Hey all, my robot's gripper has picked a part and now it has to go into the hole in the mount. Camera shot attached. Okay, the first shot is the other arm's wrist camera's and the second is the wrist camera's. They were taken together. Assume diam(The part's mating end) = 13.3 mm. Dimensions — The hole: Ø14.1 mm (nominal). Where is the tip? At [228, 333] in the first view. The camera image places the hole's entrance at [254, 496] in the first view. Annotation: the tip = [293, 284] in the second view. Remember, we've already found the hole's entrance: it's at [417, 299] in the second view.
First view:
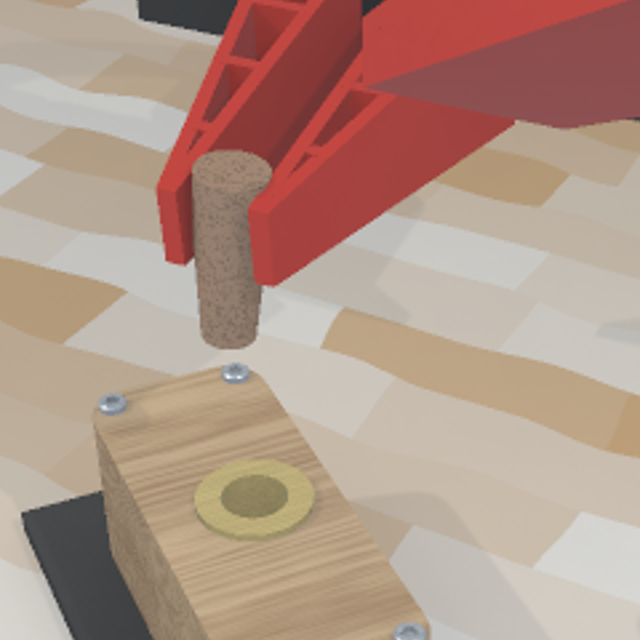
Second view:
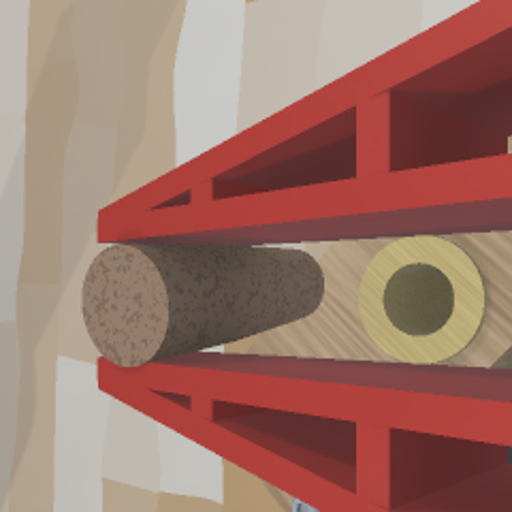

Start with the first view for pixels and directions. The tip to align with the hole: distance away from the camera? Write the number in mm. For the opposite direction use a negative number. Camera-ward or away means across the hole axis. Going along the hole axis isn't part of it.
0.4
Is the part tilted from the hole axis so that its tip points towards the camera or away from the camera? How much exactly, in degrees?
away, 3 degrees
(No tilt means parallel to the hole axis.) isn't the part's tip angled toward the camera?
no
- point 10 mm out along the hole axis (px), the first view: [252, 458]
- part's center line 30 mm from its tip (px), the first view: [231, 199]
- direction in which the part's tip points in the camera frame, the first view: [-0.13, 0.75, 0.65]
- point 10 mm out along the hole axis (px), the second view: [395, 299]
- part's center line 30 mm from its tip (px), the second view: [158, 301]
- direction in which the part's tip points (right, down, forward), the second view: [0.66, -0.09, 0.74]
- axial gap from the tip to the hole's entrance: 41.6 mm
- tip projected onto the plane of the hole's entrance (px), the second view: [408, 287]
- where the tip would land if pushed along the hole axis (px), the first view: [240, 498]
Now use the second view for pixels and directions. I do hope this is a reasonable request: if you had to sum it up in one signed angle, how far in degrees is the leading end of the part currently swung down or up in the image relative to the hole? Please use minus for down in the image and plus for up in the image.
+5°
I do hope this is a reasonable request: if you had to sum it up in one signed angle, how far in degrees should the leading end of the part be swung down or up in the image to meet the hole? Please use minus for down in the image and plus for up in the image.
-5°
